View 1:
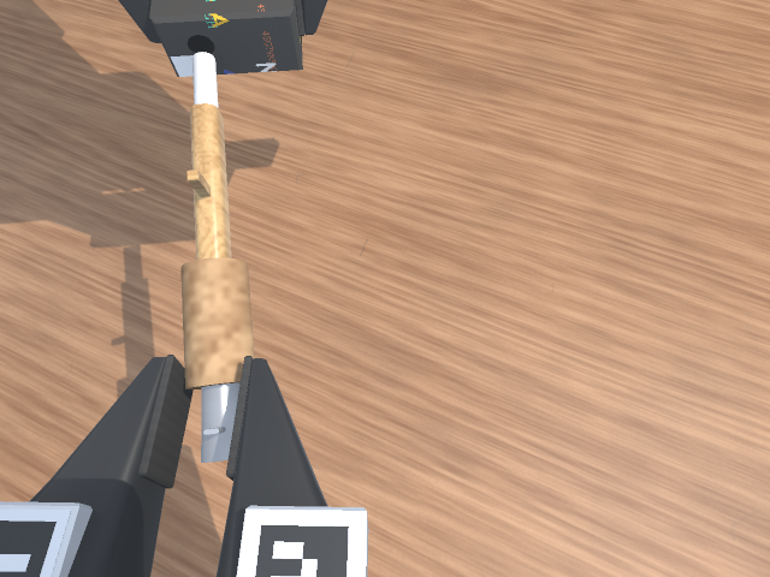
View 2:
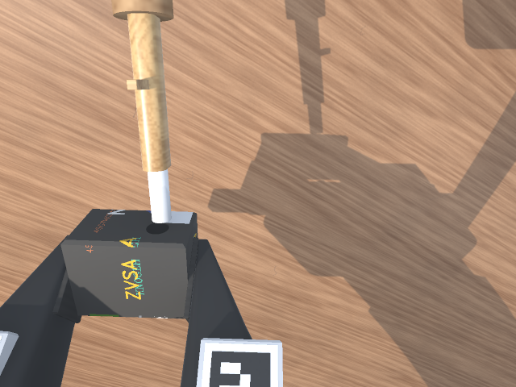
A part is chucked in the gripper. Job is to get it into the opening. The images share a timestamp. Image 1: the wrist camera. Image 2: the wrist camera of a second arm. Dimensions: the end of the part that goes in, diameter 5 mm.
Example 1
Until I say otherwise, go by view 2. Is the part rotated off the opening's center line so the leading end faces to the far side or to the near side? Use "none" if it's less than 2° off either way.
near side
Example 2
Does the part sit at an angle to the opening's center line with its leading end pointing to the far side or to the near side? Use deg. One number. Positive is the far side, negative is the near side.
-9
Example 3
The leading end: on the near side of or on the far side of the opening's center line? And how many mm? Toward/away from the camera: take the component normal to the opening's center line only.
3.0 mm to the far side
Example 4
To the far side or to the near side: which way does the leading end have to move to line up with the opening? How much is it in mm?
3.0 mm to the near side
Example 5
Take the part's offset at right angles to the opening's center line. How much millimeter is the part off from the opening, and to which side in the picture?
1.3 mm to the right
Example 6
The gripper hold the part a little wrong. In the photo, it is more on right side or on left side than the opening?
Right side
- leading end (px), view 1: (203, 58)
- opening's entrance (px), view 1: (201, 45)
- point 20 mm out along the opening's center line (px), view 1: (196, 119)
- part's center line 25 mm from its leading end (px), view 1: (209, 161)
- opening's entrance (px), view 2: (157, 228)
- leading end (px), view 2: (162, 219)
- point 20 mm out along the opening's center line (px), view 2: (150, 153)
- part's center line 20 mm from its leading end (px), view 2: (155, 143)
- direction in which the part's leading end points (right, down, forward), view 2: [0.01, 0.96, 0.27]
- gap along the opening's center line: 0.5 mm
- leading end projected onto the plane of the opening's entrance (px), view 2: (162, 221)
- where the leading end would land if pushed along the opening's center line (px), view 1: (203, 57)
